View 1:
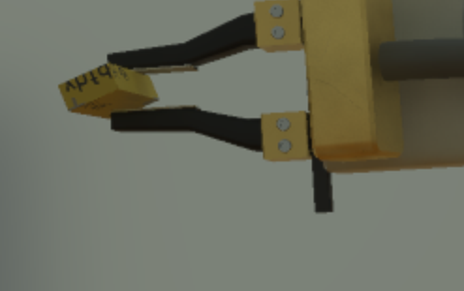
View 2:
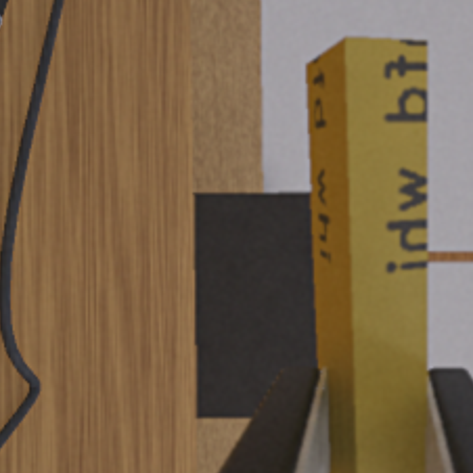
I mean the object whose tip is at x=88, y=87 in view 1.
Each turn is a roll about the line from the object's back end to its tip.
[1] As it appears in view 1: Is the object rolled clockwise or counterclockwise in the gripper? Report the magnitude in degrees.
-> 20° counterclockwise
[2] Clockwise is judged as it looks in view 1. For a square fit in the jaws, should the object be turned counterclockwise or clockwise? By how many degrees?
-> 20° clockwise
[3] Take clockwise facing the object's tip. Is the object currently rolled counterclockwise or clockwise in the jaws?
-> counterclockwise
